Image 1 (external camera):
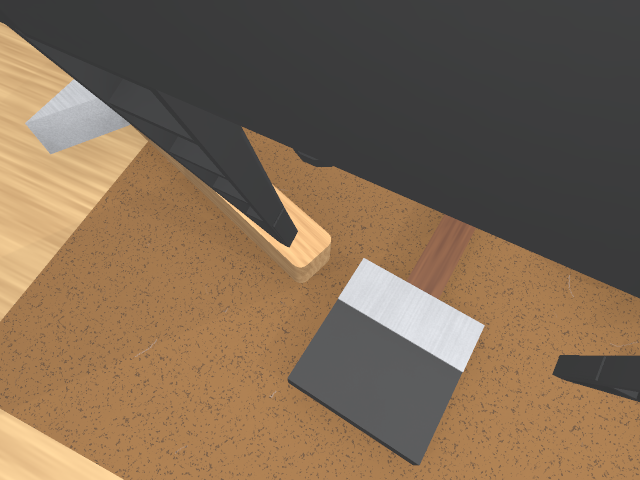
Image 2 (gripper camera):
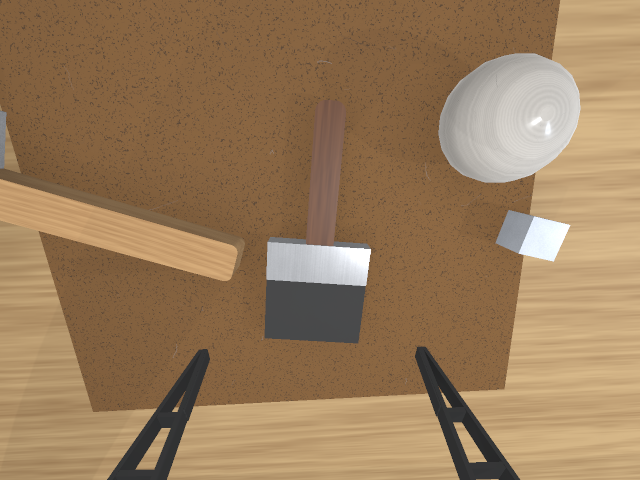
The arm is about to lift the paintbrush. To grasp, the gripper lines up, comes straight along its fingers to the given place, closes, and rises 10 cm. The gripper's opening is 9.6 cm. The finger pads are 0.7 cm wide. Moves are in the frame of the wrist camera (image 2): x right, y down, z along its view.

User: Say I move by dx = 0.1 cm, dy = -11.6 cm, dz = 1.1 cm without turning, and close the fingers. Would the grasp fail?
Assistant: Yes.
